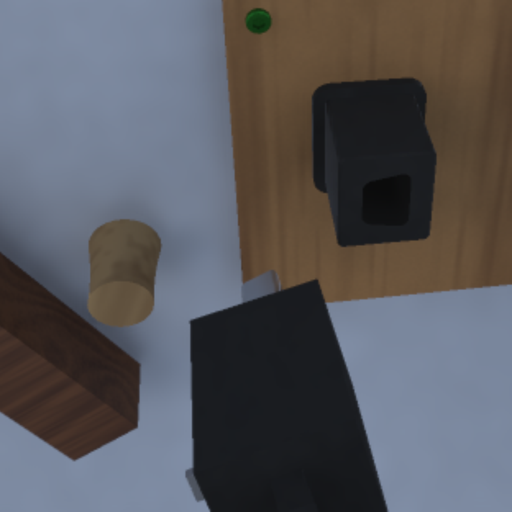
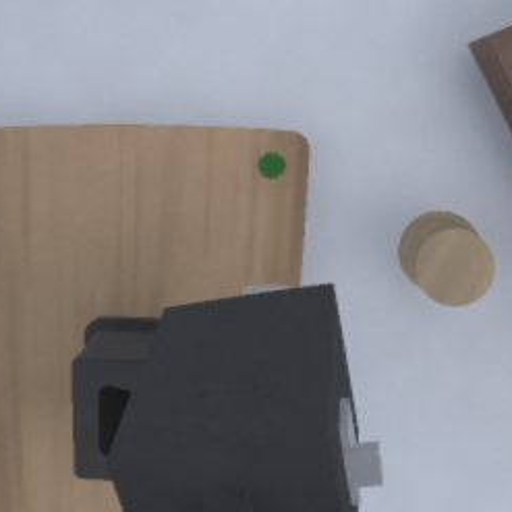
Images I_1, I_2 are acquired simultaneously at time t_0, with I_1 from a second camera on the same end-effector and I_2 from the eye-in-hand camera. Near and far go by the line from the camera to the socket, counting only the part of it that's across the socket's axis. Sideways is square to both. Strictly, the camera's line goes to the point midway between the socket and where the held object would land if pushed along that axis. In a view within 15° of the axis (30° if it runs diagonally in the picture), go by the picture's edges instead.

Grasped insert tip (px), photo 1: (264, 296)
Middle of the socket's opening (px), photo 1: (386, 201)
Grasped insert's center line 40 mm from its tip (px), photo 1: (291, 464)
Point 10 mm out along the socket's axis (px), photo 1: (398, 244)
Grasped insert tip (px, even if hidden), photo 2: (274, 313)
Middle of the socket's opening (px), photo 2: (124, 422)
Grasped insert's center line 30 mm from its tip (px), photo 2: (254, 434)
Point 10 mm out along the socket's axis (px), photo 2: (111, 447)
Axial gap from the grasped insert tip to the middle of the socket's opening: 1.3 mm
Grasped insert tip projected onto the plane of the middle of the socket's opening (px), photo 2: (274, 311)
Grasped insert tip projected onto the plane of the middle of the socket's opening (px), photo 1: (264, 291)

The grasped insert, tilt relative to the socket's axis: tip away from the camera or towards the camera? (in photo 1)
Away

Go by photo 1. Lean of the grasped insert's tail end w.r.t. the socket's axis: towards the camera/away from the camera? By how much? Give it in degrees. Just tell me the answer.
Towards, 13 deg

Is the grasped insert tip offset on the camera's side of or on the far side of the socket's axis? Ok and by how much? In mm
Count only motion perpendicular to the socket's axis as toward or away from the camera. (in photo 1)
Far side, 14.6 mm

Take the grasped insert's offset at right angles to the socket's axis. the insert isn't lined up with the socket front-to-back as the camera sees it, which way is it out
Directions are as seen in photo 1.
back, away from the camera

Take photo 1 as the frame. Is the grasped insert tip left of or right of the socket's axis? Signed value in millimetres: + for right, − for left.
-22.4

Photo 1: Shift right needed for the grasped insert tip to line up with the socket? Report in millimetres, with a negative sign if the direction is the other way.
22.4

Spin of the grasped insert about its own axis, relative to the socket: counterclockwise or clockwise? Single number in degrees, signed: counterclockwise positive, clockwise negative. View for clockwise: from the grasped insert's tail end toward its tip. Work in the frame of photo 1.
14

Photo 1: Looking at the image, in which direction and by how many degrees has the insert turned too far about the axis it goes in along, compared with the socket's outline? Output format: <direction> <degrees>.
counterclockwise 14

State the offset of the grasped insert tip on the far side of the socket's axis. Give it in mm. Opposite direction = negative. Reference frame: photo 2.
-23.3

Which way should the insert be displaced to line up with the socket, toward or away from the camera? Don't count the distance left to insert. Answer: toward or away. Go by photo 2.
away
